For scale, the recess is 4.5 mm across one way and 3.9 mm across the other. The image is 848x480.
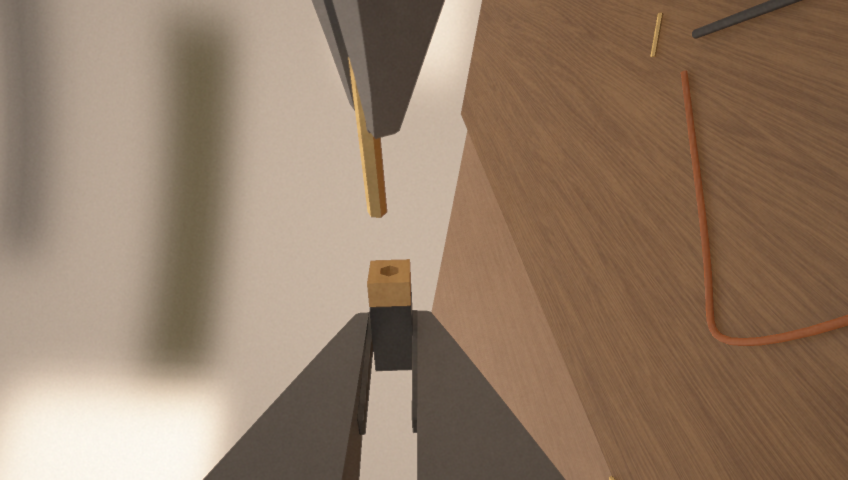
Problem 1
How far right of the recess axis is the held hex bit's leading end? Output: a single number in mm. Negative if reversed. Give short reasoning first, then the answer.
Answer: Leading end at (377, 212), recess at (389, 270)
Gap along the axis ≈ 13.8 mm
Pushed straight in, it lands at (382, 271)
Its miss has a component of 7.0 px left
Scale that way ≈ 4.73 px/mm
Offset = 7.0 / 4.73 = 1.5 mm
So: -1.5
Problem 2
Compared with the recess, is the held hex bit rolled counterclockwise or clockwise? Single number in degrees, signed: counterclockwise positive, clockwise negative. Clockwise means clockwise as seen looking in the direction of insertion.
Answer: +24
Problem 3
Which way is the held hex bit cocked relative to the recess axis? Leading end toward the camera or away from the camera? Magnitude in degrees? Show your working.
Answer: Leading end at (377, 212)
10 mm back along its center line: (373, 171)
If it were straight, that would be at (373, 165)
The difference has a component of 4.8 px toward the camera
At about 1.85 px/mm, that's 4.8 / 1.85 = 2.6 mm
Its rear end leans asin(2.6 / 10) = 15° that way, so its leading end points away from the camera
So: Away, 15°
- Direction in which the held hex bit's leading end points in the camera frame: [0.02, 0.73, 0.68]
